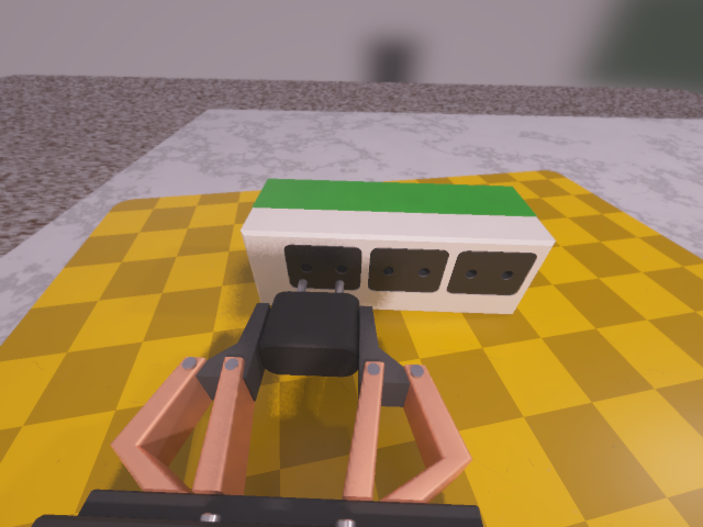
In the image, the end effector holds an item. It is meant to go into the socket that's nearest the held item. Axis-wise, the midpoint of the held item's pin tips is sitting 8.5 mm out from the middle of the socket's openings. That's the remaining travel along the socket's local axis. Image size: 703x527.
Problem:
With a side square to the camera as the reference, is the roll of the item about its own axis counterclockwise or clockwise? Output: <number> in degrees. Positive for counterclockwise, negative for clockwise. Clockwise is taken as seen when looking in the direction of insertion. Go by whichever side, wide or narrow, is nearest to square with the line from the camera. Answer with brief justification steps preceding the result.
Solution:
Across its tip, its midline runs from [299, 281] to [344, 282]
Square to the camera, that would run from [299, 278] to [343, 285]
So it's rolled about 9° counterclockwise
=> 9

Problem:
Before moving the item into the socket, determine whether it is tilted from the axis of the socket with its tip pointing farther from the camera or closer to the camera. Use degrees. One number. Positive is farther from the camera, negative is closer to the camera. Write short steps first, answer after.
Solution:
Tip at [321, 282]
30 mm back along its center line: [314, 330]
If it were straight, that would be at [314, 330]
The difference has a component of 0.0 px closer to the camera
At about 1.35 px/mm, that's 0.0 / 1.35 = 0.0 mm
Its tail end leans asin(0.0 / 30) = 0° that way
=> 0

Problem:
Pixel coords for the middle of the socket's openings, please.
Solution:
[323, 269]

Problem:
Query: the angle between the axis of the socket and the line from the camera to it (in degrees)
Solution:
43°

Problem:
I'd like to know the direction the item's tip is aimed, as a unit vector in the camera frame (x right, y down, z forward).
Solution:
[0.03, -0.65, 0.76]

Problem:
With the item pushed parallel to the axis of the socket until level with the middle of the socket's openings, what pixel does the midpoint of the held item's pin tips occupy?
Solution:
[323, 270]

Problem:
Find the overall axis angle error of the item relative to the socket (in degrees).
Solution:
0°
